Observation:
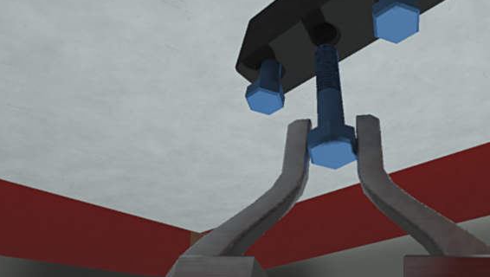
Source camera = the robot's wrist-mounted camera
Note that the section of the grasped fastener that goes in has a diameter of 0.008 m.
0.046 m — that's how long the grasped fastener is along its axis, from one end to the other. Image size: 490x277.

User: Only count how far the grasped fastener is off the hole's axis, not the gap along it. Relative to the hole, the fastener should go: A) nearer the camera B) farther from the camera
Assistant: A
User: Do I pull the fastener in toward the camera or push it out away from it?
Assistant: Pull it in toward the camera, 4.1 mm.
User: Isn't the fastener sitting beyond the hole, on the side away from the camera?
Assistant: Yes
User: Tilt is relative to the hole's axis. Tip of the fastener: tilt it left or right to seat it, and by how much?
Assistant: Right by 4°
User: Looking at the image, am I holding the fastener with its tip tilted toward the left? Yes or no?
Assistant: Yes
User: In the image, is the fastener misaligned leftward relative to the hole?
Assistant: No
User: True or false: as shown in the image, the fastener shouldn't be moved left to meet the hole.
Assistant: False
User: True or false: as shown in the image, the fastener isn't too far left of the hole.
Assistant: True
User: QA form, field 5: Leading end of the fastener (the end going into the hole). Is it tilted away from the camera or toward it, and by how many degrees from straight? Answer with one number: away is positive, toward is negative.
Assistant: 4°
